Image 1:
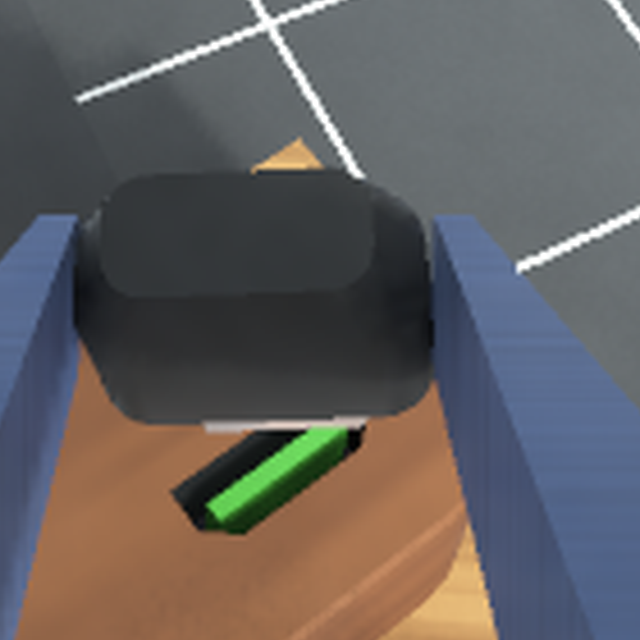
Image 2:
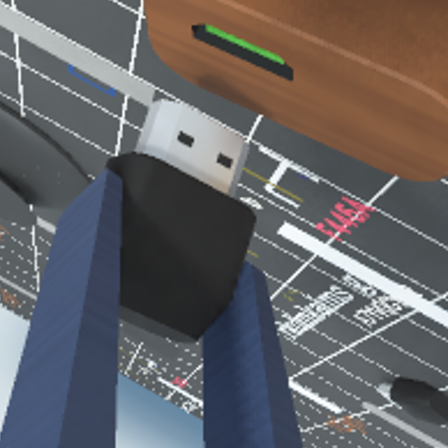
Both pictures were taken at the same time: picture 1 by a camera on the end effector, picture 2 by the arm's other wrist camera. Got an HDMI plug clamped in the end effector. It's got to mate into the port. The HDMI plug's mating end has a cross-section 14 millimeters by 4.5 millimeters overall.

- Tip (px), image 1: (283,395)
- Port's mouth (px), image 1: (279,459)
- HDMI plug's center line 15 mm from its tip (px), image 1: (259,310)
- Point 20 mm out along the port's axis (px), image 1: (301,326)
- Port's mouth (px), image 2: (242,49)
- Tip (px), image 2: (205,123)
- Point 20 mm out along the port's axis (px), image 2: (168,175)
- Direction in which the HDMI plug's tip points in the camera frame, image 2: [0.30, -0.90, 0.30]
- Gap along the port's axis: 11.5 mm
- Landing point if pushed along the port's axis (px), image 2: (247,51)
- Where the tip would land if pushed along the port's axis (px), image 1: (272,467)
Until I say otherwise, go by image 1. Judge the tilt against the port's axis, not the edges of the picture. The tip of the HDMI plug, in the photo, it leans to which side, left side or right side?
right
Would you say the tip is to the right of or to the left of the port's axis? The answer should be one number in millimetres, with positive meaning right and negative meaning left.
-0.4
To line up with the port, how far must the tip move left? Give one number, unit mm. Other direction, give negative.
-0.4
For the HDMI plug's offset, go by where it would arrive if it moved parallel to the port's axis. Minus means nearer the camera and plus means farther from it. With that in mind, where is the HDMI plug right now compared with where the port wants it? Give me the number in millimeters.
-0.7 mm
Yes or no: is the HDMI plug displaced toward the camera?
Yes
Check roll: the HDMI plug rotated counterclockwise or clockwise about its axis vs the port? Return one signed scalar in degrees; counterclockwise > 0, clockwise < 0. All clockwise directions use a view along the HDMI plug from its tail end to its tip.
-37
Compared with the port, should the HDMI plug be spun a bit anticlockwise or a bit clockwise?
anticlockwise
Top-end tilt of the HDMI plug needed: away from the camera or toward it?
The top end needs tilting 7° away from the camera.
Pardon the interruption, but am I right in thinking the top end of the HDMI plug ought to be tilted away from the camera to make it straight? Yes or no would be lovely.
Yes
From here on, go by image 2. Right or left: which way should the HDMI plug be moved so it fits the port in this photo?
left
